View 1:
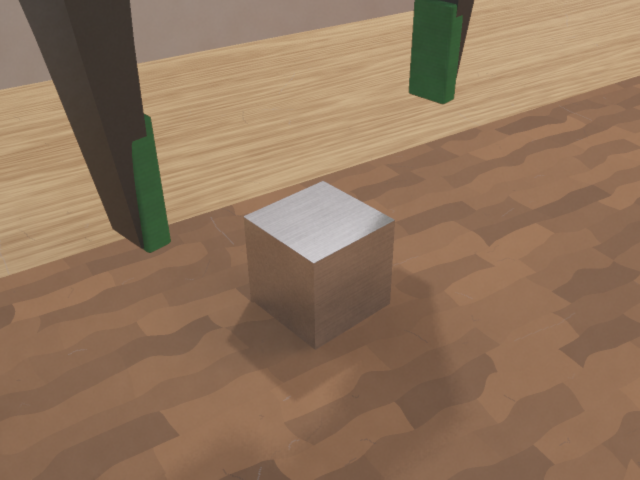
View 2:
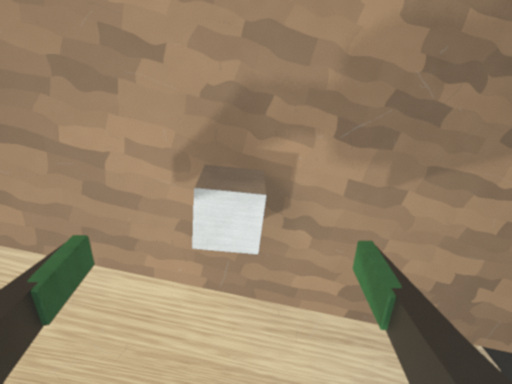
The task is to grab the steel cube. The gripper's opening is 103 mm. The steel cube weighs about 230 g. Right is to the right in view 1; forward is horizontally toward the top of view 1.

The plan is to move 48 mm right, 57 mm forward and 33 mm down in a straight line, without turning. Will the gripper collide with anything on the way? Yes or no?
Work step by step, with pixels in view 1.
Path of the gripper's tip: (311, 154) to (446, 162)
Height above the table: 51 mm to 17 mm
After 49 mm, a finger hits the steel cube at (271, 214).
Answer: Yes
